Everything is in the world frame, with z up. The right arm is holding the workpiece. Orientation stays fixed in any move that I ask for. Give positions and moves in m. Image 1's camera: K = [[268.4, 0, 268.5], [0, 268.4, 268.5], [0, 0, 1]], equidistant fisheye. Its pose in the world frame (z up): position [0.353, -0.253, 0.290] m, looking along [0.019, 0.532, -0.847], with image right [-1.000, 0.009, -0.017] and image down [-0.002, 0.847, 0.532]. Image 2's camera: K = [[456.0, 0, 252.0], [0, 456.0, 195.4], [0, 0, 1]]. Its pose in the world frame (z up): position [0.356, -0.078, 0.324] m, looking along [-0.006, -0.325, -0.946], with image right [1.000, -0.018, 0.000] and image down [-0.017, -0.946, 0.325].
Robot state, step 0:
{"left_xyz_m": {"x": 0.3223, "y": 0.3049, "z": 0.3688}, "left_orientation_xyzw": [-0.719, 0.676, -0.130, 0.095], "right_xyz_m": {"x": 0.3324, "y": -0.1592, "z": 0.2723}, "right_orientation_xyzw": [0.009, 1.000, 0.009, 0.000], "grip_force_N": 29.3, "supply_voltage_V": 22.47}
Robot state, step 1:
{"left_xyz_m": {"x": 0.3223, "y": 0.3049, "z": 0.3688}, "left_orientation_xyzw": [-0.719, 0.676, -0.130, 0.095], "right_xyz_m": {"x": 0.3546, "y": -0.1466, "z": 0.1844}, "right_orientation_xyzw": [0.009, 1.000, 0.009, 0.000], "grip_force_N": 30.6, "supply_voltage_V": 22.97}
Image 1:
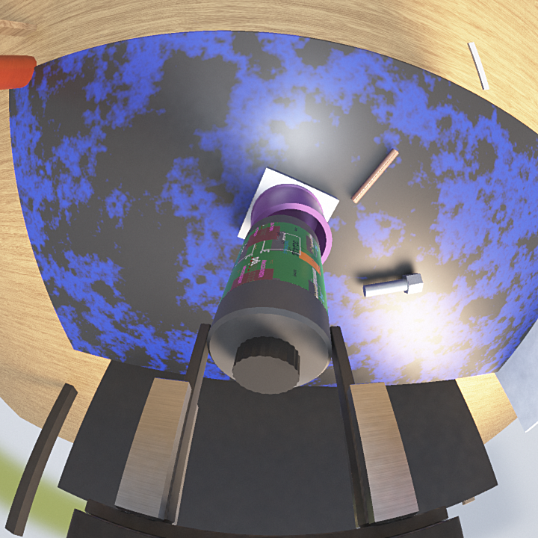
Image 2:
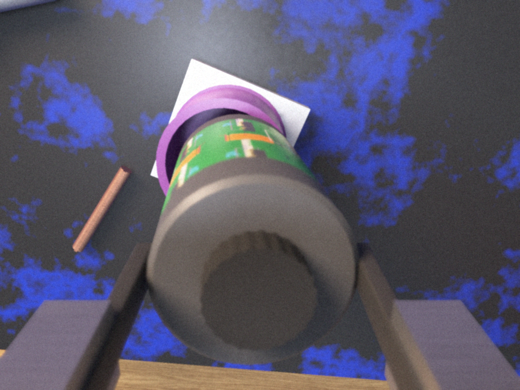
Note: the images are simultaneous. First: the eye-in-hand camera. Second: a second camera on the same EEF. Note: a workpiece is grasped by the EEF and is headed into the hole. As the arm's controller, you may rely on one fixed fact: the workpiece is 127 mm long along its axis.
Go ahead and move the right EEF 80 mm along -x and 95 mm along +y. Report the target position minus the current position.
{"x": -0.0800, "y": 0.0950, "z": 0.0000}

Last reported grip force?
30.6 N

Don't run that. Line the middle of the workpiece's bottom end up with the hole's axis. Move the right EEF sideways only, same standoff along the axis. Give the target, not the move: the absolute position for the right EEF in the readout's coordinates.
{"x": 0.3463, "y": -0.1459, "z": 0.1844}
